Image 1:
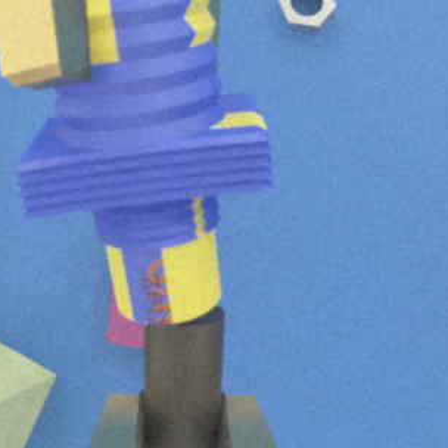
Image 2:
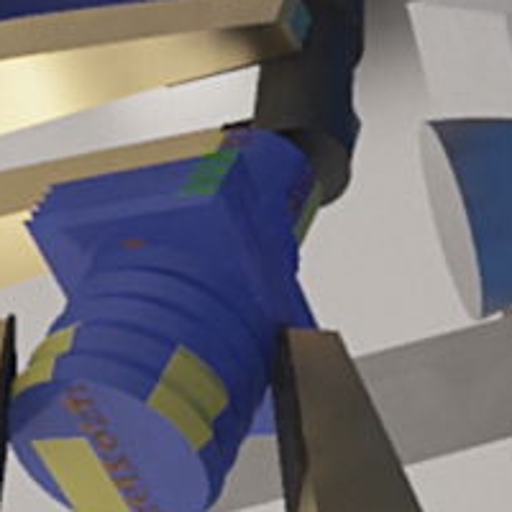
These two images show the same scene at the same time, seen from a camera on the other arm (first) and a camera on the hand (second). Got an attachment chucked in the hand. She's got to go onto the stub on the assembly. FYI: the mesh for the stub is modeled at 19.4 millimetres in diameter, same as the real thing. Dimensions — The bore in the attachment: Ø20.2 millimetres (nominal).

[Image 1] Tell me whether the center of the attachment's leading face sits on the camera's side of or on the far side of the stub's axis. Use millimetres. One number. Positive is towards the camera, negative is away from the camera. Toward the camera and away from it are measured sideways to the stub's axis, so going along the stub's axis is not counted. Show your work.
Image 1: leading end at x=169, y=297, stub at x=184, y=311
Image 2: leading end at x=258, y=183, stub at x=299, y=170
Let g be the gap along the axis, d the offset away from image 1's camera, and s the offset to the right in image 1
s ≈ -3.6 mm
In image 1 it looks 3.1 mm out along the axis: 0.94 g + 0.33 d = 3.1
In image 2 it looks -7.1 mm across the axis (right is positive): 0.9 d + 0.44 s = -7.1
Solving: g = 5.4 mm, d = -6.1 mm
Answer: 6.1
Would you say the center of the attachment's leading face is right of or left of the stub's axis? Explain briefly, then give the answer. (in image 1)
Leading end at x=169, y=297, stub at x=184, y=311
Gap along the axis ≈ 5.4 mm
Pushed straight on, it lands at x=168, y=320
Its miss has a component of 15.4 px left
Scale that way ≈ 4.3 px/mm
Offset = 15.4 / 4.3 = 3.6 mm
Answer: left
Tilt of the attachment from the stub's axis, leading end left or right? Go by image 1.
right
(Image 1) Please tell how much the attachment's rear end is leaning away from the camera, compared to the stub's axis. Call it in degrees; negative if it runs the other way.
-12
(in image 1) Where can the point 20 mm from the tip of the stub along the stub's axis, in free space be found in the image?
x=186, y=229
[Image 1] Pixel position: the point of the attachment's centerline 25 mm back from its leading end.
x=153, y=195
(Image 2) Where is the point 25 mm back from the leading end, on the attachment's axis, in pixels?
x=211, y=268
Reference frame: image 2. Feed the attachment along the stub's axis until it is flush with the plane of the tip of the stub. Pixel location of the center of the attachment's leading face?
x=260, y=165
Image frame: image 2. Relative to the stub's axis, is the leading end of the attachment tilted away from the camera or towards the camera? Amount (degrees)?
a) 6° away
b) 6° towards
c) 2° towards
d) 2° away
d
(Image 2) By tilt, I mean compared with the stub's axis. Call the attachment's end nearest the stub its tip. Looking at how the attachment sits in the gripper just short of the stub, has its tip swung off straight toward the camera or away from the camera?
Its tip has swung 2° away from the camera.
